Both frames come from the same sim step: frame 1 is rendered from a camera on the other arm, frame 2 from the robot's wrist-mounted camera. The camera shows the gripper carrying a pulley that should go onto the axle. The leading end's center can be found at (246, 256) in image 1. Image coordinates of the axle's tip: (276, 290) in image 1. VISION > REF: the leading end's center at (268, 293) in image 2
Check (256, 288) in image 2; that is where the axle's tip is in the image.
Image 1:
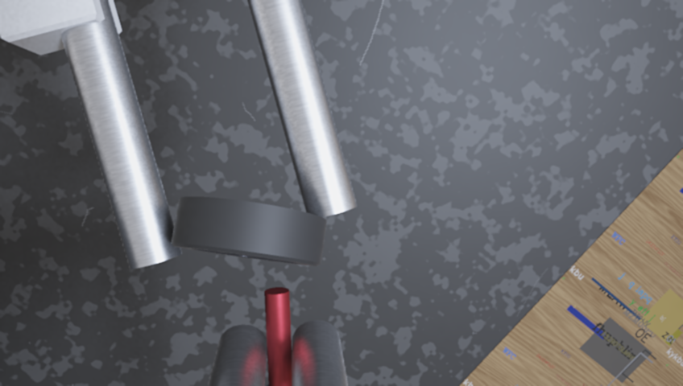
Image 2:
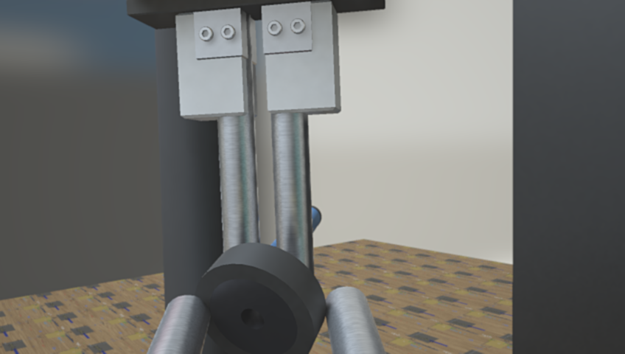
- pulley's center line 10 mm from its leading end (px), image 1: (253, 218)
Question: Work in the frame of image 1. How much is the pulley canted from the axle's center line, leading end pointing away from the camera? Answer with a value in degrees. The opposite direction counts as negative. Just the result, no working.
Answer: -15
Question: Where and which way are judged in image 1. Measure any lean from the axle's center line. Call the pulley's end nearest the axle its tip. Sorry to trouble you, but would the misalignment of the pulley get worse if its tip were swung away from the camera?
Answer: No
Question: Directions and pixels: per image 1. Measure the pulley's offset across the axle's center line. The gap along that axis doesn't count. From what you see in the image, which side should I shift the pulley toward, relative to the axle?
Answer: The right
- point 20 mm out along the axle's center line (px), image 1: (273, 216)
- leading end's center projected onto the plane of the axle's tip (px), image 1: (248, 294)
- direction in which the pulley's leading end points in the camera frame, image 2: [0.33, -0.42, 0.85]
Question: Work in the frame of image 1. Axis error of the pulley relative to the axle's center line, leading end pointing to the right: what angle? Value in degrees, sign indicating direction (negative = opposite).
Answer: -11
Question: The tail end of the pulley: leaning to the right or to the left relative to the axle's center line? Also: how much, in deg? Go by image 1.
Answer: right, 11°
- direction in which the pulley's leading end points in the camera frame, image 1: [-0.13, 0.98, -0.15]
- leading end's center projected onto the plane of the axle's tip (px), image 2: (276, 282)
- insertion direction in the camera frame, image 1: [0.03, 0.99, 0.13]
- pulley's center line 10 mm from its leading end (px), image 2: (255, 314)
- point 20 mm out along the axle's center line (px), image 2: (237, 313)
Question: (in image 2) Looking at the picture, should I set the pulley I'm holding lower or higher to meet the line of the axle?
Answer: lower
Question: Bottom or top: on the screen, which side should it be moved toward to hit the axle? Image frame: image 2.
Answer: bottom
